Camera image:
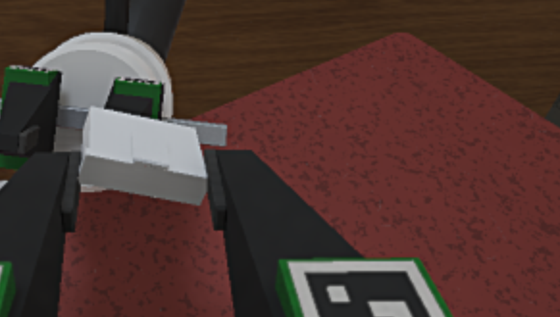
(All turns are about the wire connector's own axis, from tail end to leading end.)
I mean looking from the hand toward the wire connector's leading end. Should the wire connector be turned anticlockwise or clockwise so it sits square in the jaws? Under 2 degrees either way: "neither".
anticlockwise
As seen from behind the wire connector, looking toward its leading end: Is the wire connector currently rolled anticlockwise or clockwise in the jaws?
clockwise
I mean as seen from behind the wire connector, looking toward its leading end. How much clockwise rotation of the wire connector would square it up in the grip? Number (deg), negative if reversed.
-17.9
